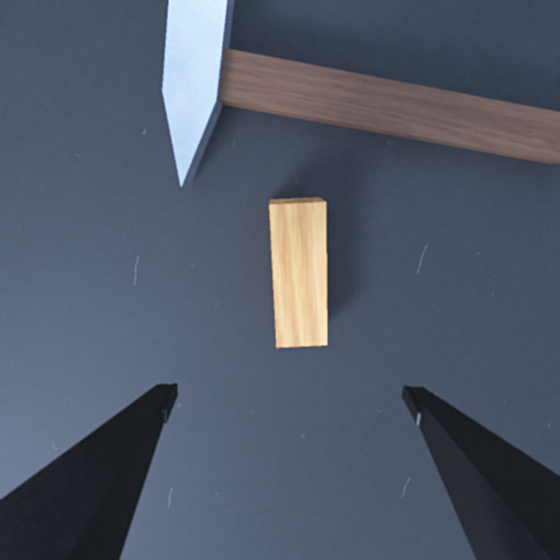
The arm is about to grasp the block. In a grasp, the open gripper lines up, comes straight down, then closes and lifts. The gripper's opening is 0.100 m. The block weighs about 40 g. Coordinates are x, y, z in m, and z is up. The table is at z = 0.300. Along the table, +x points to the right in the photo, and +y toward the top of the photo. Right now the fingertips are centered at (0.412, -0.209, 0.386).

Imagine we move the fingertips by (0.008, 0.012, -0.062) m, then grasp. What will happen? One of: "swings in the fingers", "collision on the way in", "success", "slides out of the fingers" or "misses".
success

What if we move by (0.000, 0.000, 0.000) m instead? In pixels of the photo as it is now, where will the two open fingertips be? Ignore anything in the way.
(178, 388) and (402, 390)

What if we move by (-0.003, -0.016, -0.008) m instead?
(178, 409) and (387, 411)

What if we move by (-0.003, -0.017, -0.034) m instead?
(189, 382) and (374, 384)

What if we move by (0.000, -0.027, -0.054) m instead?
(202, 378) and (369, 380)

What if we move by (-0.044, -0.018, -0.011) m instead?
(95, 410) and (302, 412)

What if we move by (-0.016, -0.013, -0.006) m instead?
(149, 406) and (362, 408)

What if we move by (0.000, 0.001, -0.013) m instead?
(184, 370) and (393, 373)
